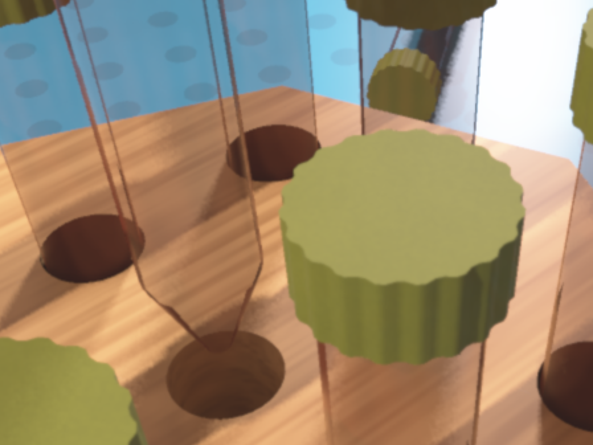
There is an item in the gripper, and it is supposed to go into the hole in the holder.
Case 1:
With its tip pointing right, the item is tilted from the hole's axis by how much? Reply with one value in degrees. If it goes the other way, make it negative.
0
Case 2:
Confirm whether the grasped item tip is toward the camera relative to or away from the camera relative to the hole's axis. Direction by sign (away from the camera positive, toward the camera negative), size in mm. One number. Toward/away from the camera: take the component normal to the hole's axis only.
0.4
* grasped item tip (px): (218, 342)
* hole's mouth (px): (225, 373)
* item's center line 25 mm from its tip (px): (195, 243)
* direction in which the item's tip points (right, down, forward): [0.04, 0.61, 0.79]
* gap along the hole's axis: 8.4 mm
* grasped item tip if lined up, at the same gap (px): (219, 344)
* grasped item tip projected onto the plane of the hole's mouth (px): (224, 371)
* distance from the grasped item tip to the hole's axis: 0.5 mm
